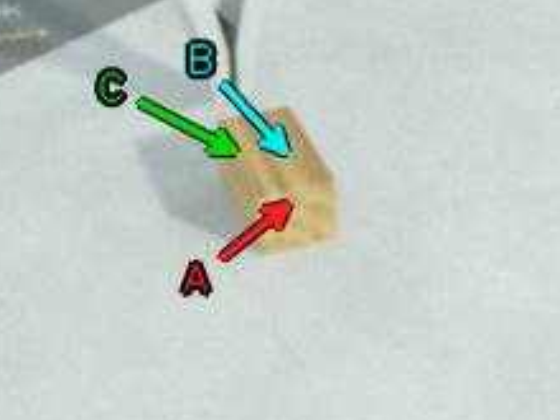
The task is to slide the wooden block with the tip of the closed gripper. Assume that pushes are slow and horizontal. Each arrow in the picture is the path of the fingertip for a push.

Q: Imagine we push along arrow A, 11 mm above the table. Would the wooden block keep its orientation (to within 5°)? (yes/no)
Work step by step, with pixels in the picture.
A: The push goes from (223, 256) to (286, 205).
In the picture, it goes mostly right.
The center of mass is at (275, 179).
The push's line passes below the center of mass.
Pushing right, below the center of mass, turns it counterclockwise.
Answer: no
